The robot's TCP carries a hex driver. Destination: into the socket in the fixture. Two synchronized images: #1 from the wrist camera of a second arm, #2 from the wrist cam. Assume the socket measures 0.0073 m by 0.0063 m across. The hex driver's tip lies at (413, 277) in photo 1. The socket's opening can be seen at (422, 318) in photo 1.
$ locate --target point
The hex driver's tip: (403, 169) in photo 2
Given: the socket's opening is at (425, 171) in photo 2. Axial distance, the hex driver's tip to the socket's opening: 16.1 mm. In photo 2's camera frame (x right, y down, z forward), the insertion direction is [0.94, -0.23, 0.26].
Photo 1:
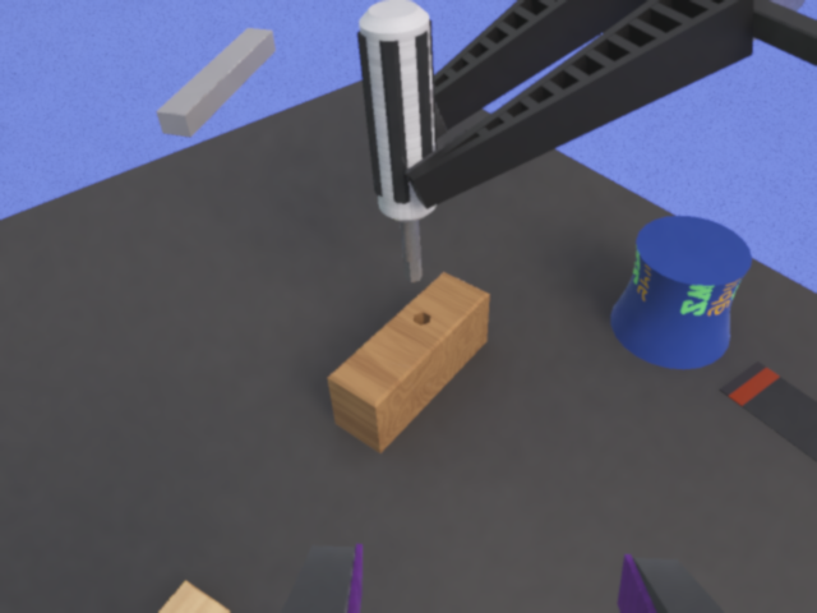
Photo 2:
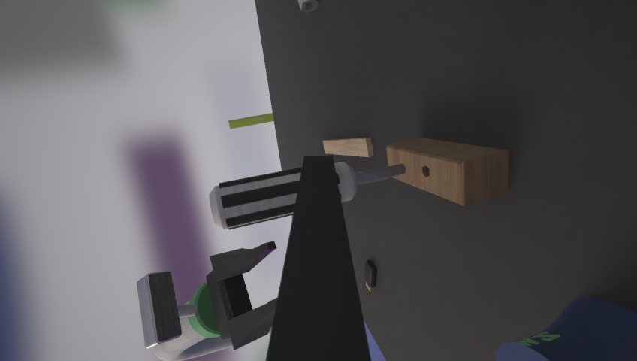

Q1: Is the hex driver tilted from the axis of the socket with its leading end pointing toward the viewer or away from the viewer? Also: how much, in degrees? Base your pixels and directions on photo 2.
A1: 1 degree away
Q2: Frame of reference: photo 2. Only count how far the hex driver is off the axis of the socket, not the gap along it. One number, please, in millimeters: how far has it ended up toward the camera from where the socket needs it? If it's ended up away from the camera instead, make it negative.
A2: +4 mm
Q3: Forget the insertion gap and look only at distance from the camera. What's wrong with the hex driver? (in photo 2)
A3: Too close to the camera.
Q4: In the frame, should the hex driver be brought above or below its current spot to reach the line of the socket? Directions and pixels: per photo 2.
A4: Below
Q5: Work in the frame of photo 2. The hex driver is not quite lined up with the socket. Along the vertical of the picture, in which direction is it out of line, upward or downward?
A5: Upward
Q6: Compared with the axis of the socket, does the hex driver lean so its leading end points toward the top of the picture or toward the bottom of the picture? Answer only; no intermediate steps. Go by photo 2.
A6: Down
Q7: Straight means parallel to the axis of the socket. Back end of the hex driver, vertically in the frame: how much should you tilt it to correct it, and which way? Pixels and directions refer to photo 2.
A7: 2°, down
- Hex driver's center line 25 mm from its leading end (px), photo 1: (409, 222)
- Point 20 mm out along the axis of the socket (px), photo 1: (420, 279)
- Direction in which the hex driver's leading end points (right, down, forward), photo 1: [0.07, 0.74, 0.67]
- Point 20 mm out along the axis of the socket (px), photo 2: (394, 179)
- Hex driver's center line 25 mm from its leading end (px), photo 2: (360, 177)
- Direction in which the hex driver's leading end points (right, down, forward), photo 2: [0.94, -0.19, 0.27]
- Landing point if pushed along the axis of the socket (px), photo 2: (428, 162)
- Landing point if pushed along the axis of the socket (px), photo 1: (414, 308)
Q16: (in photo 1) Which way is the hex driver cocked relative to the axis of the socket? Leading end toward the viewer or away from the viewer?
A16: Toward
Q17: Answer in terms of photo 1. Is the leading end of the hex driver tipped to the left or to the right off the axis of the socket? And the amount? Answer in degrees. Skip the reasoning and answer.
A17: 2 degrees right
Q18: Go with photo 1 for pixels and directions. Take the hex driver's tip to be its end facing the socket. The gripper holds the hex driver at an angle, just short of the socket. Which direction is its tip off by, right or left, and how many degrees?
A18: Right, 2 degrees
